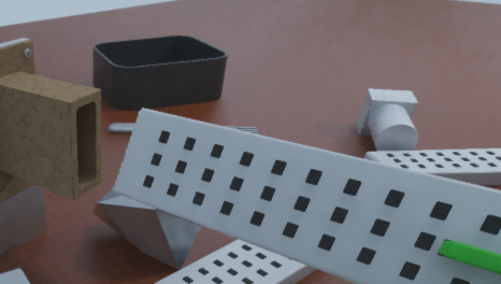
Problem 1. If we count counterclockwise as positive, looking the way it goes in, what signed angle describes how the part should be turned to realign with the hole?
30°

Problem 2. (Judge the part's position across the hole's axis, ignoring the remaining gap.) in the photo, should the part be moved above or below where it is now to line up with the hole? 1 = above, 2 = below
2

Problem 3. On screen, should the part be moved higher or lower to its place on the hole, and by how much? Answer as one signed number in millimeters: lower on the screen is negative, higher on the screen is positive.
-3.7 mm

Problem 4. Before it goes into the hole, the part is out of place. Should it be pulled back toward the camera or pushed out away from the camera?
Pulled back
